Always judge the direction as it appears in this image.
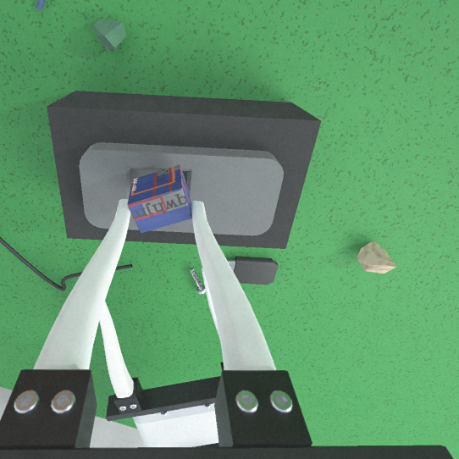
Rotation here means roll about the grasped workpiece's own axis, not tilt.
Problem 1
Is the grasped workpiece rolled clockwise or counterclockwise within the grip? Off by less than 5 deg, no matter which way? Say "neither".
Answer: Counterclockwise
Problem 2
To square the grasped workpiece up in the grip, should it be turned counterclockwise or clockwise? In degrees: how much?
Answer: 21 deg clockwise
